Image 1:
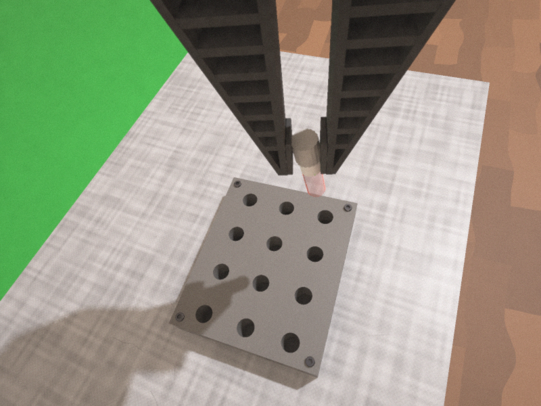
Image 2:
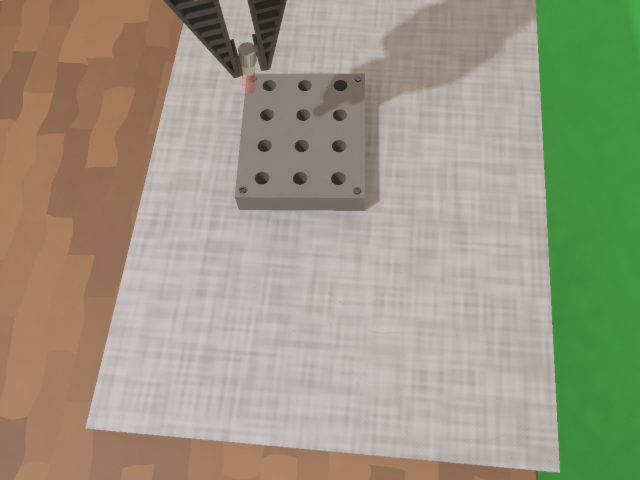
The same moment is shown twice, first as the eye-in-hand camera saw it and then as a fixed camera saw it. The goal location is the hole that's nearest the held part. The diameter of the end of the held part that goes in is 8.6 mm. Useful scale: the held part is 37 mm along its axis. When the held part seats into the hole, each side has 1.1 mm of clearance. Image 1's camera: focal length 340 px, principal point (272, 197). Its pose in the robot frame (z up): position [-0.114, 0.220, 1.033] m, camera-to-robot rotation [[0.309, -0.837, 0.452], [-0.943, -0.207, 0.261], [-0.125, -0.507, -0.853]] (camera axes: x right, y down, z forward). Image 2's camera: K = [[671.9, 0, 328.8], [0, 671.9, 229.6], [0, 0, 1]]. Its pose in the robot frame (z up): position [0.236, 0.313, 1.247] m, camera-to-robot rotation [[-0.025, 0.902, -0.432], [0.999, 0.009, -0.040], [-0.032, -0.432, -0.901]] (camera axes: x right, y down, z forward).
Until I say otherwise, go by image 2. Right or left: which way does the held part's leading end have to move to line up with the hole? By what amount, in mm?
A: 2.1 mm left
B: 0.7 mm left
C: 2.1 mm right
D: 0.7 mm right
C
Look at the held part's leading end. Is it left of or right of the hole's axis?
Left
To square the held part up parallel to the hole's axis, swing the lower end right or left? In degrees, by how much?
Right, 6.4°
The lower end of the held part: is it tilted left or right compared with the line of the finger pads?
Left
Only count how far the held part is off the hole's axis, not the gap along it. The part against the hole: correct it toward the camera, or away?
away
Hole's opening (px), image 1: (314, 254)
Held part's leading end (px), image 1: (316, 189)
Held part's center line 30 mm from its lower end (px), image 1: (306, 150)
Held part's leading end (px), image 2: (248, 88)
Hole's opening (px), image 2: (264, 145)
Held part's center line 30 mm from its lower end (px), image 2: (247, 56)
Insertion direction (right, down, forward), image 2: [0.03, 0.43, 0.90]
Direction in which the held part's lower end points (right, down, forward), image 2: [-0.08, 0.46, 0.89]
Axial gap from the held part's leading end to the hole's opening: 73.6 mm
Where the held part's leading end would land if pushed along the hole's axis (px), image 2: (262, 149)
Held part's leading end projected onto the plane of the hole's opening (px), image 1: (318, 249)
